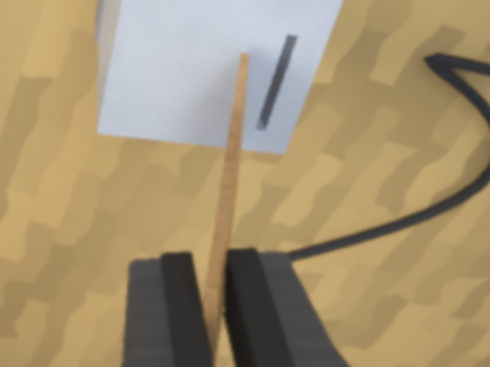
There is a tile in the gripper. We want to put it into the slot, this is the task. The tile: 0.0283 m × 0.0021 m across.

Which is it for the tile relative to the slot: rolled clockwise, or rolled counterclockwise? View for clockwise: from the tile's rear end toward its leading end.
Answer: Counterclockwise

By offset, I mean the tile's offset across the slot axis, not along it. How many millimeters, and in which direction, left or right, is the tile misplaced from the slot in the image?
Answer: 8.9 mm, left

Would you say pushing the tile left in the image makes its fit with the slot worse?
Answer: Yes

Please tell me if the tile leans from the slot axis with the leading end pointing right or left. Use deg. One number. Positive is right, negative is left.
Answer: 13

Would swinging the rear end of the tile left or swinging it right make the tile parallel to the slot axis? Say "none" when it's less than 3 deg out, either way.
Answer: Right

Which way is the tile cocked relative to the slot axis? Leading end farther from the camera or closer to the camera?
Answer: Farther

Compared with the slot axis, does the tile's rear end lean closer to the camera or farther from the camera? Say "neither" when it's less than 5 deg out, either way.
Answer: Closer

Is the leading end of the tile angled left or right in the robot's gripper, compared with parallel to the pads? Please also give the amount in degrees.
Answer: 16 deg right
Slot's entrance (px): (275, 85)
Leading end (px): (241, 102)
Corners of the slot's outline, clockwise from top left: (287, 35), (298, 36), (265, 131), (254, 130)
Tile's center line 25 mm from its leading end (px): (231, 174)
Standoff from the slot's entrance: 3.4 mm
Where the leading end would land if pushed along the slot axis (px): (239, 93)
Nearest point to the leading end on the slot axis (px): (278, 94)
